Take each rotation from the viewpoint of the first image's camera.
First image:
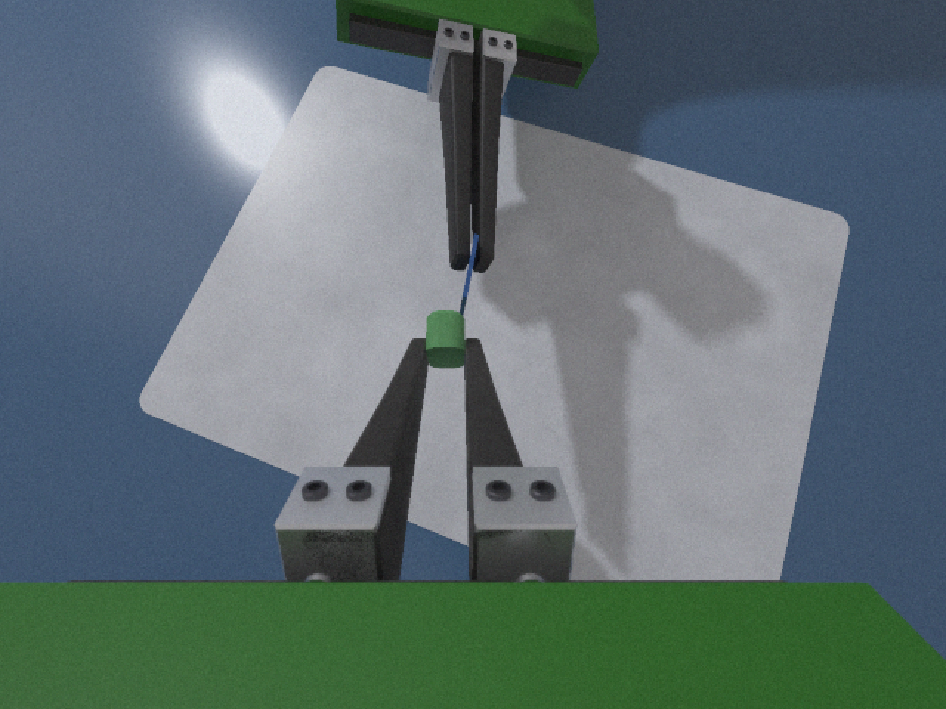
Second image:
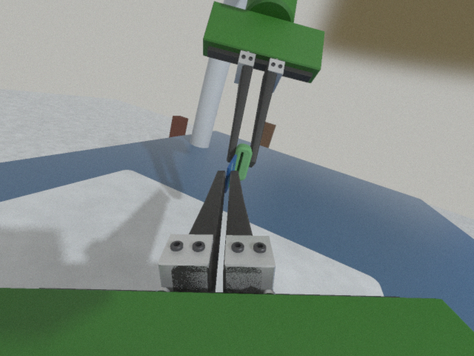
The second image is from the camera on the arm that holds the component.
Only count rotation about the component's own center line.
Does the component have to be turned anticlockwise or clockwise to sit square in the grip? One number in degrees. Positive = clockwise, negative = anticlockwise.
7.9
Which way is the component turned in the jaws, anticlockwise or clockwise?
Anticlockwise
